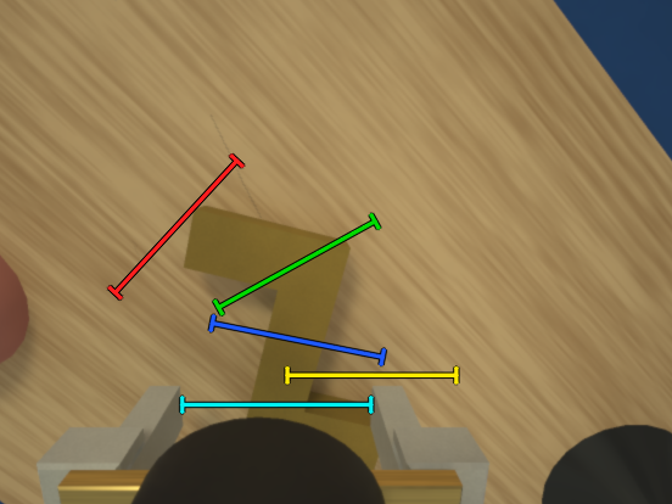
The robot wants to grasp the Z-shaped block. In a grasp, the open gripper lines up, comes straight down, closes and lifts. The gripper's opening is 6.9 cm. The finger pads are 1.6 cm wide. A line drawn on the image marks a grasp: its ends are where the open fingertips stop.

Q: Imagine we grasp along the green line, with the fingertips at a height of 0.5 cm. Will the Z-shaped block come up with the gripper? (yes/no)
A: yes
